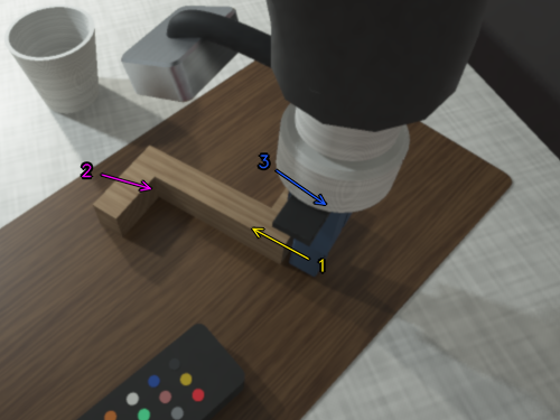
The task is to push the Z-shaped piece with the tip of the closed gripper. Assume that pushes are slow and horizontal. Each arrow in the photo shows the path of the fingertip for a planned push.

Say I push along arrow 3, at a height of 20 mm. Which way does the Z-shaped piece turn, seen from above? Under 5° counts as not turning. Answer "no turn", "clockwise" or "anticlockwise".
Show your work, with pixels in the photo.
The push goes from (276, 170) to (324, 204).
In the photo, it goes mostly right.
The center of mass is at (211, 202). Projected to the push's height, it's at (211, 197).
The push's line passes above the center of mass.
Pushing right, above the center of mass, turns it clockwise.
Answer: clockwise
